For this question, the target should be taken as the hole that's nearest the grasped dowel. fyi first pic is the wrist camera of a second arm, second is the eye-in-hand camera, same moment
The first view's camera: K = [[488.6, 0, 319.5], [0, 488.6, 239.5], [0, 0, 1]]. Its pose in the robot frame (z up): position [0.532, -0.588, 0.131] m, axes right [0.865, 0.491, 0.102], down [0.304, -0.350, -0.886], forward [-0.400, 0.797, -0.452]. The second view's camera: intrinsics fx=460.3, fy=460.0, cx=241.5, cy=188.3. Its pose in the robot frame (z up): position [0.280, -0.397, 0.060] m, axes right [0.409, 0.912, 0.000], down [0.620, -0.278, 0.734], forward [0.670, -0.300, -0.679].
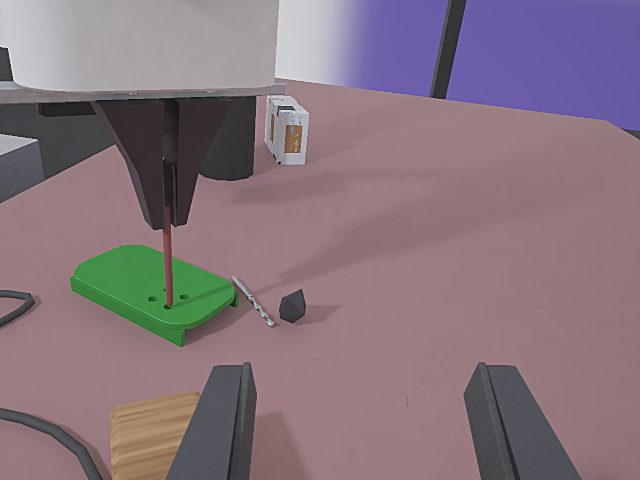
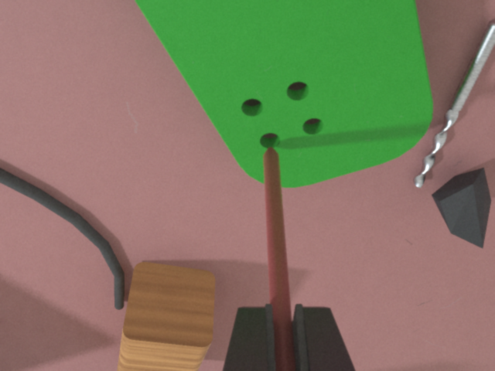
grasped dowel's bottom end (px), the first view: [170, 305]
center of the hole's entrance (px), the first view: [168, 306]
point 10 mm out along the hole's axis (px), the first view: [167, 291]
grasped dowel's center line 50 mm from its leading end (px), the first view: [166, 225]
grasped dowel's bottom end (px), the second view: [270, 149]
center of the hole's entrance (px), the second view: [269, 140]
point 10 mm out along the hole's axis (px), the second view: [271, 166]
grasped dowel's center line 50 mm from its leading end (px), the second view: [281, 319]
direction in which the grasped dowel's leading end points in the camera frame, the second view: [0.00, -0.73, 0.68]
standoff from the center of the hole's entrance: 1.7 mm
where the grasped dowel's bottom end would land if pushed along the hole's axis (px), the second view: [270, 145]
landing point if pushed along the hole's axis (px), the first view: [170, 308]

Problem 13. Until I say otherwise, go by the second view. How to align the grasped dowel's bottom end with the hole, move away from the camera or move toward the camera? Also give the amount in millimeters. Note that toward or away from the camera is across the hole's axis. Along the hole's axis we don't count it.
toward, 1.8 mm

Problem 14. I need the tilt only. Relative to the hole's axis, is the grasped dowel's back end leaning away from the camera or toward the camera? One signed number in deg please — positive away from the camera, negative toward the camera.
0
